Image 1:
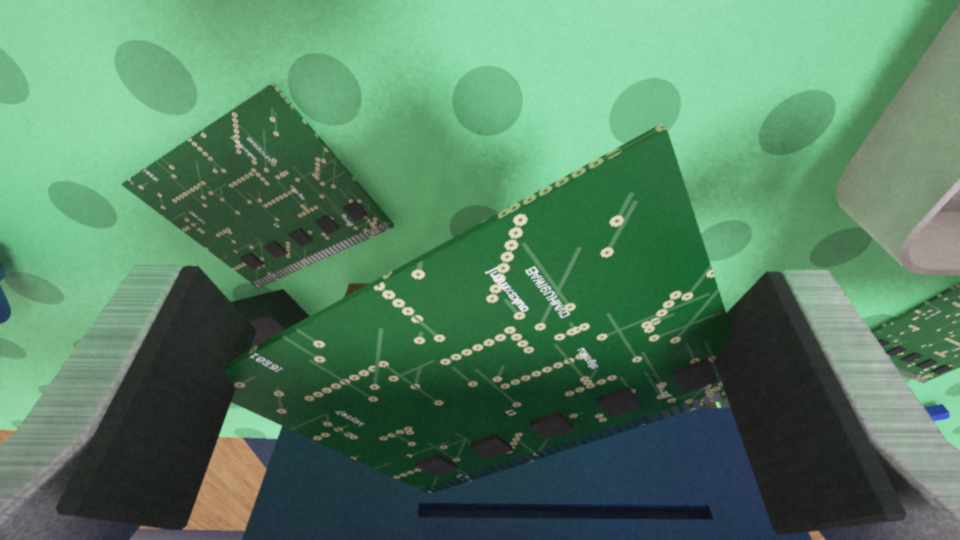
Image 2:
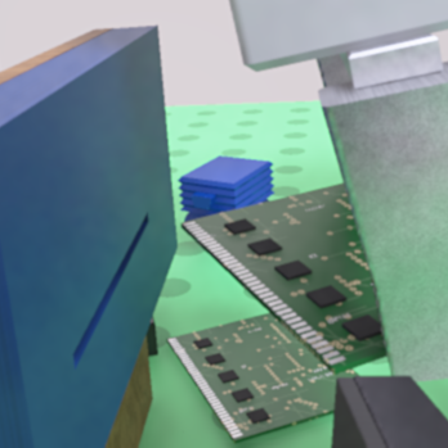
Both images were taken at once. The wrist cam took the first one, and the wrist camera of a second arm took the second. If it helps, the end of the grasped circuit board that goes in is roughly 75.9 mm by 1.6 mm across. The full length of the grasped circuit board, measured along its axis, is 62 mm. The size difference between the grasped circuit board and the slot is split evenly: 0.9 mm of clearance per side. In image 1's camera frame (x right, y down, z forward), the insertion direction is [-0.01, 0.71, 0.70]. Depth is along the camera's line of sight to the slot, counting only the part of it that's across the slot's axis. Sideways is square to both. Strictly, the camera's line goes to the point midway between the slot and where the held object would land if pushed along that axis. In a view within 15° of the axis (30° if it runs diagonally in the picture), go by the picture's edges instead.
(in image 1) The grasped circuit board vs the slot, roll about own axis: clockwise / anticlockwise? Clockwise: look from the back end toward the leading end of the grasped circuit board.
anticlockwise
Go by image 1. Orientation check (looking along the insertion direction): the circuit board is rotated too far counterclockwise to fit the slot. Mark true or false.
True
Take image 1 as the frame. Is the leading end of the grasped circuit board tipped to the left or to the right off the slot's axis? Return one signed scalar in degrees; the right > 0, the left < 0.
27
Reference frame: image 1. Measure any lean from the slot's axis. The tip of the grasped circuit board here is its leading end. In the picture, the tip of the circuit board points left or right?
right
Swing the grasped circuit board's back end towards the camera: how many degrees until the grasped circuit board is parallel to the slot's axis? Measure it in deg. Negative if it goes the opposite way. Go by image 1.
-19
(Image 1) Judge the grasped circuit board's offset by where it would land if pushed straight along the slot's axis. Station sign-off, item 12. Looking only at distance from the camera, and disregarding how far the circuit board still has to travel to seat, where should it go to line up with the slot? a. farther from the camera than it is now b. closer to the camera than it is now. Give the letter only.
b
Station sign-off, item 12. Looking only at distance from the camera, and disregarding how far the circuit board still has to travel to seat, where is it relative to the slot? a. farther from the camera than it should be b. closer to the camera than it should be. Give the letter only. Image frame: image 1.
a
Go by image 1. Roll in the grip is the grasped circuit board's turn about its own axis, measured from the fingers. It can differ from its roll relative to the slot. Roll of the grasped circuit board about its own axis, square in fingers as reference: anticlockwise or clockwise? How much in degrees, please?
5° anticlockwise
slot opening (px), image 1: (564, 511)
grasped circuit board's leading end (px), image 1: (569, 446)
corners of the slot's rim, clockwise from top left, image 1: (418, 502), (708, 505), (713, 519), (417, 517)
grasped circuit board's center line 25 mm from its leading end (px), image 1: (515, 399)
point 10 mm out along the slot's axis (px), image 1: (571, 498)
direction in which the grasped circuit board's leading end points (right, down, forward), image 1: [0.53, 0.60, 0.60]
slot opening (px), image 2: (118, 274)
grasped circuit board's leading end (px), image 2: (242, 284)
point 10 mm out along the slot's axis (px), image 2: (157, 274)
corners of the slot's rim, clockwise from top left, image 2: (147, 211), (148, 222), (74, 369), (72, 354)
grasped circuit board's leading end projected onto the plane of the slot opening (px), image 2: (123, 284)
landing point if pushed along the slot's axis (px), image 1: (551, 493)
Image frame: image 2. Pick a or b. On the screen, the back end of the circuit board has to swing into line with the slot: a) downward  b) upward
a
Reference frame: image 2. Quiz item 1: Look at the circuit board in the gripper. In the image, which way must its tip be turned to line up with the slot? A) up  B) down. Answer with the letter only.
A
